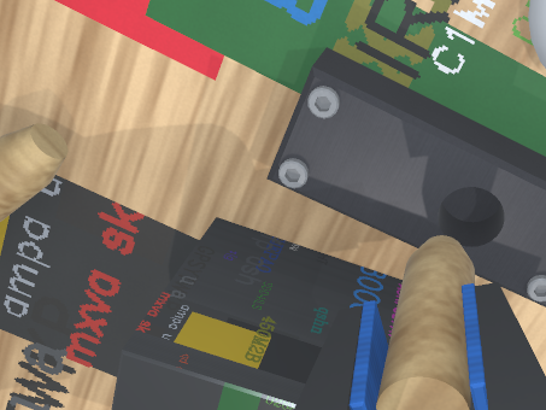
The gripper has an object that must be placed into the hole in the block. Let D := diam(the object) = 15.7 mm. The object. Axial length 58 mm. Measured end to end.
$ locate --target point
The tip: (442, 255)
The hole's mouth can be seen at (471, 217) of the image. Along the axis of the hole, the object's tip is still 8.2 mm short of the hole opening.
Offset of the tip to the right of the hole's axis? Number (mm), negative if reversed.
-6.2

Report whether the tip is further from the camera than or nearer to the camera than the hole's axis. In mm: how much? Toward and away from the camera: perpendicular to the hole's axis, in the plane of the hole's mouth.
6.2 mm further

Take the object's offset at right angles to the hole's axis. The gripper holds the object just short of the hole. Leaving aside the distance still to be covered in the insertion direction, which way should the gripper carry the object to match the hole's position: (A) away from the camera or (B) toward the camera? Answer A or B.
B

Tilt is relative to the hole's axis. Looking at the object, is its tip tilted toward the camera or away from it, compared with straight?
away

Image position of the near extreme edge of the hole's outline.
(473, 187)

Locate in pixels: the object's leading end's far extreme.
(441, 274)

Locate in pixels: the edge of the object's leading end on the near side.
(443, 235)

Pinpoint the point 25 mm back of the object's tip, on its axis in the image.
(435, 311)

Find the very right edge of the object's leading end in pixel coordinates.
(464, 256)

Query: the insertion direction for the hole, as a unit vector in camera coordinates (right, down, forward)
[0.07, -0.50, 0.86]

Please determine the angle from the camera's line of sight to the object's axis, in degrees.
28

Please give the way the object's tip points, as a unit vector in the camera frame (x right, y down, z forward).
[0.08, -0.48, 0.88]

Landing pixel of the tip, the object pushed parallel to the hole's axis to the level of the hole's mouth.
(443, 238)

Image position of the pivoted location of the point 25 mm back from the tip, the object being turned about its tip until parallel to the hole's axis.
(436, 314)
